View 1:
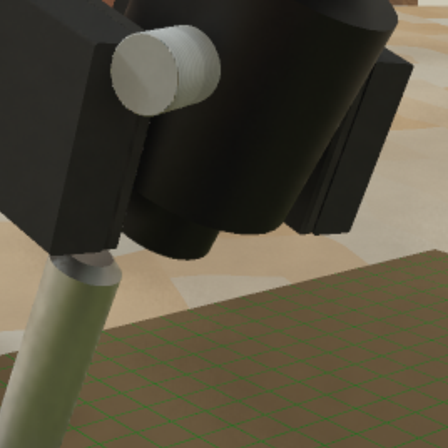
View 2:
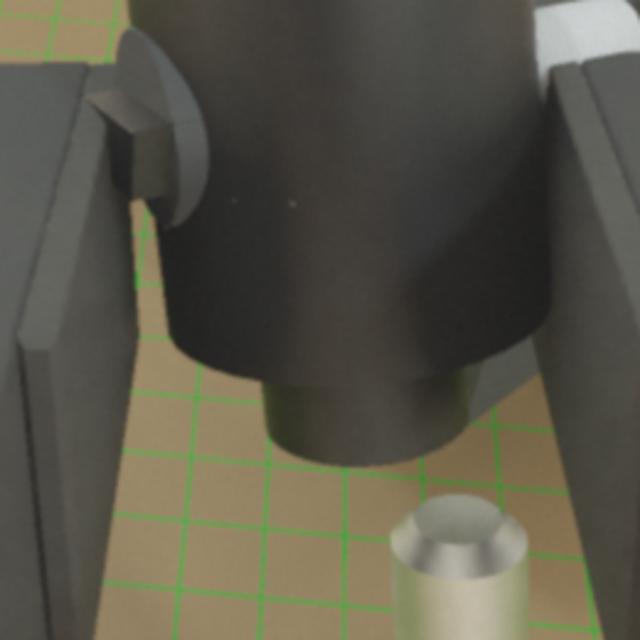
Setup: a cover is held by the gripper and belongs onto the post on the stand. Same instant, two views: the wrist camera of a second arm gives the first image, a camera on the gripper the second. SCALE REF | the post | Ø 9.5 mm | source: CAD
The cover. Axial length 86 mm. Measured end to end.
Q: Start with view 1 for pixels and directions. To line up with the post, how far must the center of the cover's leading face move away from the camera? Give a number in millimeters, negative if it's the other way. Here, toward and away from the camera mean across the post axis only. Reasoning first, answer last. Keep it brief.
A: View 1: leading end at (156, 224), post at (89, 252)
View 2: leading end at (367, 421), post at (458, 519)
Let g be the gap along the axis, d the offset away from view 1's camera, and s the offset to the right in view 1
s ≈ 6.6 mm
In view 1 it looks 6.1 mm out along the axis: 0.89 g + 0.46 d - 0.01 s = 6.1
In view 2 it looks 6.6 mm out along the axis: 0.83 g - 0.43 d + 0.35 s = 6.6
Solving: g = 6.0 mm, d = 1.7 mm
=> -1.7
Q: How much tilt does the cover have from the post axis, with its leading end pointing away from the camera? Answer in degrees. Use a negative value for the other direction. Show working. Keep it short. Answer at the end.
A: Leading end at (156, 224)
20 mm back along its center line: (228, 79)
If it were straight, that would be at (214, 69)
The difference has a component of 2.1 px nearer to the camera
At about 2.82 px/mm, that's 2.1 / 2.82 = 0.7 mm
Its rear end leans asin(0.7 / 20) = 2° that way, so its leading end points further from the camera
=> 2
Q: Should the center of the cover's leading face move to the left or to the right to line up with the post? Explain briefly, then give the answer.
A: Leading end at (156, 224), post at (89, 252)
Gap along the axis ≈ 6.1 mm
Pushed straight on, it lands at (141, 266)
Its miss has a component of 53.1 px to the right
Scale that way ≈ 8.09 px/mm
Offset = 53.1 / 8.09 = 6.6 mm
=> left
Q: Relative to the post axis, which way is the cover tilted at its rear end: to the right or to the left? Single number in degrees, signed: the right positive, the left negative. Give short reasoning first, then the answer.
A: Leading end at (156, 224)
20 mm back along its center line: (228, 79)
If it were straight, that would be at (214, 69)
The difference has a component of 16.7 px to the right
At about 8.98 px/mm, that's 16.7 / 8.98 = 1.9 mm
Its rear end leans asin(1.9 / 20) = 5° that way, so its leading end points to the left
=> 5
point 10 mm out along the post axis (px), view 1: (113, 181)
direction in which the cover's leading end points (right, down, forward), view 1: [-0.44, 0.66, 0.61]
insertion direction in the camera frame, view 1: [-0.36, 0.72, 0.59]
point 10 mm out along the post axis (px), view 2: (455, 393)
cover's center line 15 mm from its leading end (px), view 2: (348, 221)
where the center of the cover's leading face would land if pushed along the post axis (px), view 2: (370, 495)
